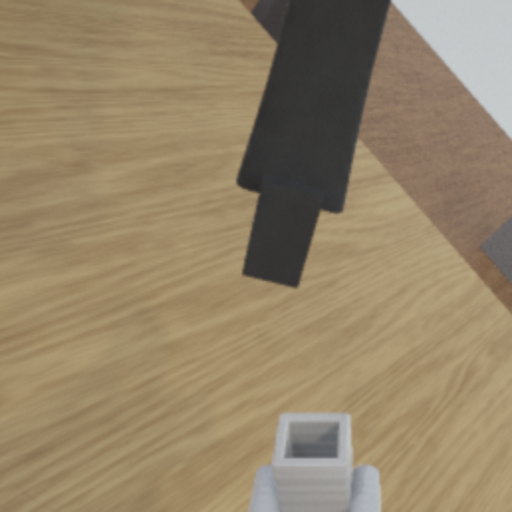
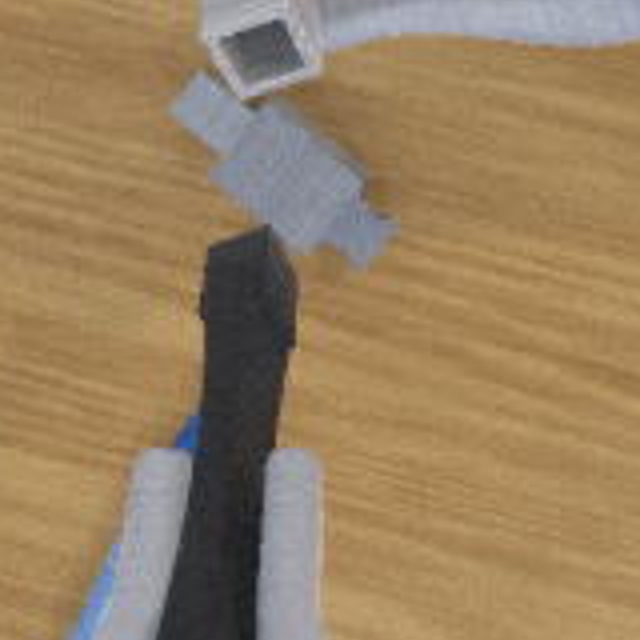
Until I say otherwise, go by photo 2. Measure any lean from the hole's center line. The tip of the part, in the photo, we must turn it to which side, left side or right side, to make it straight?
left

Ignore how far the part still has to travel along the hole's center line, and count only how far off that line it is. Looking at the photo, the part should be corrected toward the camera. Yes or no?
Yes

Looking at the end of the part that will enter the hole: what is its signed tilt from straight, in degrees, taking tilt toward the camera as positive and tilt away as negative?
-18°

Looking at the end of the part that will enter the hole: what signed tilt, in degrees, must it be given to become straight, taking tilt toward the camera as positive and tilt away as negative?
18°

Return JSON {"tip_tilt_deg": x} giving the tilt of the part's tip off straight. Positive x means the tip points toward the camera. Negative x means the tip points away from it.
{"tip_tilt_deg": -18}

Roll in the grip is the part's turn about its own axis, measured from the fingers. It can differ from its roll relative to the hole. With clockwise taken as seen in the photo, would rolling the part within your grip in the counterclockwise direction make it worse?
Yes

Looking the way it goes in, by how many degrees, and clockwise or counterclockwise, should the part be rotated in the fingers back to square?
It should be rotated 21° clockwise back to square.

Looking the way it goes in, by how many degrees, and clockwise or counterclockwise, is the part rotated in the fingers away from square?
It's rotated 21° counterclockwise away from square.

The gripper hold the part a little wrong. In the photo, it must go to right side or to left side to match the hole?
Right side

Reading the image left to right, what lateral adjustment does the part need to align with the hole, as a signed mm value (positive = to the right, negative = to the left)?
+2 mm
